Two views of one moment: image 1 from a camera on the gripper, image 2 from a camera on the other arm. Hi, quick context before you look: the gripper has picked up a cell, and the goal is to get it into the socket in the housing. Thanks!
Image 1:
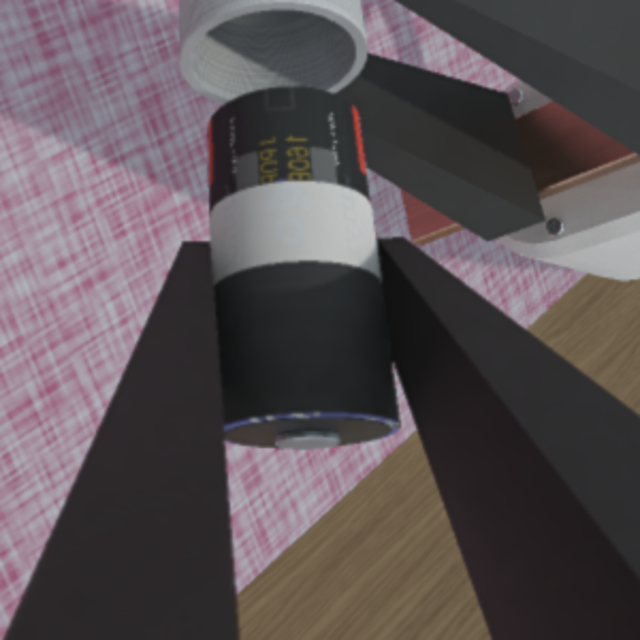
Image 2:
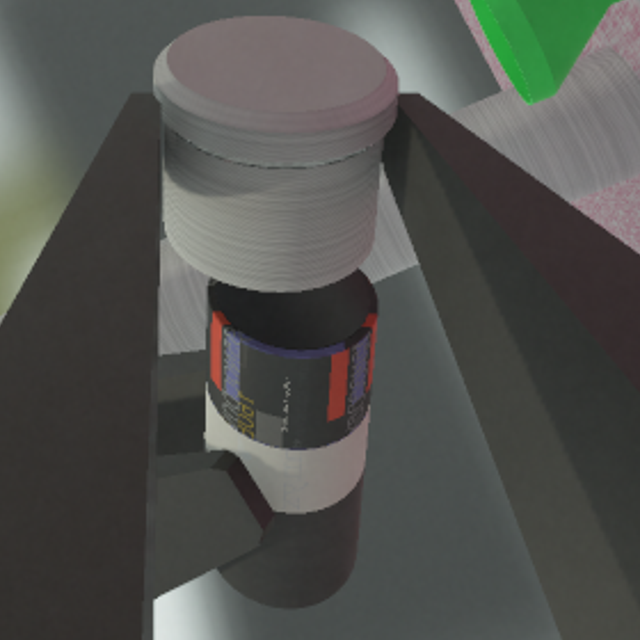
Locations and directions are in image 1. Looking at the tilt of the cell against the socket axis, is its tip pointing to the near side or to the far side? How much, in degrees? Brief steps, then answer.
Tip at (282,125)
50 mm back along its center line: (307,434)
If it were straight, that would be at (308,434)
The difference has a component of 0.2 px to the far side
At about 1.29 px/mm, that's 0.2 / 1.29 = 0.2 mm
Its rear end leans asin(0.2 / 50) = 0° that way
=> 0°

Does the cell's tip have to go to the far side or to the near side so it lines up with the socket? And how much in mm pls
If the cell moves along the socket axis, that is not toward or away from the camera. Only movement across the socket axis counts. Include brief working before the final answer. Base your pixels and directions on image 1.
Image 1: tip at (282,125), socket at (272,61)
Image 2: tip at (291,291), socket at (268,220)
Let g be the gap along the axis, d the offset away from image 1's camera, and s the offset to the right in image 1
s ≈ 0.8 mm
In image 1 it looks 11.1 mm out along the axis: 0.82 g + 0.57 d = 11.1
In image 2 it looks 4.0 mm across the axis (right is positive): 0.79 d - 0.62 s = 4.0
Solving: g = 9.6 mm, d = 5.7 mm
=> near side, 5.7 mm
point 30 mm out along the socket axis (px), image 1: (285,222)
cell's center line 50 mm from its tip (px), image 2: (280,532)
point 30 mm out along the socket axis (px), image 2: (261,374)
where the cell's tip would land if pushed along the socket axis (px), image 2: (294,239)
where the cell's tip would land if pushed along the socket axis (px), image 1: (278,78)
